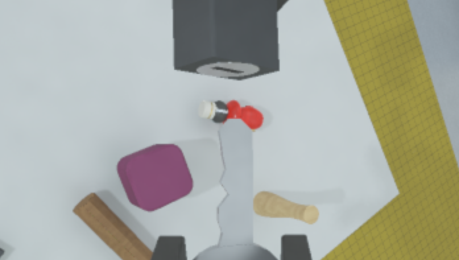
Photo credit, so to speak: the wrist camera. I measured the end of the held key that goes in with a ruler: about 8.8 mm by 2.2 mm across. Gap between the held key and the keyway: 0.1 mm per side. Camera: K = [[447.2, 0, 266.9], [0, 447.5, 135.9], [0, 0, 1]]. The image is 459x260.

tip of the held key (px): (233, 119)
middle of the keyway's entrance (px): (228, 70)
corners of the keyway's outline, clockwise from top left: (209, 68), (216, 66), (245, 71), (238, 73)
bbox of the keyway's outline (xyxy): [209, 66, 245, 73]
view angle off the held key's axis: 87°
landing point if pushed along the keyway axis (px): (232, 72)
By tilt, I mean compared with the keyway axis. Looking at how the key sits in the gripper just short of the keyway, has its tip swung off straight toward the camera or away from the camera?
Its tip has swung 4° toward the camera.
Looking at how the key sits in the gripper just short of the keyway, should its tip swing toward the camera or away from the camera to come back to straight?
Its tip should swing 4° away from the camera.
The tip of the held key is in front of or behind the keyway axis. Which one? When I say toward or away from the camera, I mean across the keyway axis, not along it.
behind
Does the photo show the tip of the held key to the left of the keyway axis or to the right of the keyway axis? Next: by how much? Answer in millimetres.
1.0 mm right
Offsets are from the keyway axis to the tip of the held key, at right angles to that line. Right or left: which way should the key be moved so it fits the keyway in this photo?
left
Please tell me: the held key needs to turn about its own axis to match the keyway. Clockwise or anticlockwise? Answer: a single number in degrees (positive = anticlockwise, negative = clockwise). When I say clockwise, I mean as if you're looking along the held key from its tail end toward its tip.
-30
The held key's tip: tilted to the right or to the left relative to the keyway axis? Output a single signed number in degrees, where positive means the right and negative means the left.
2
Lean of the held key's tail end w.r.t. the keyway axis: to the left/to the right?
left
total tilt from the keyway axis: 5°
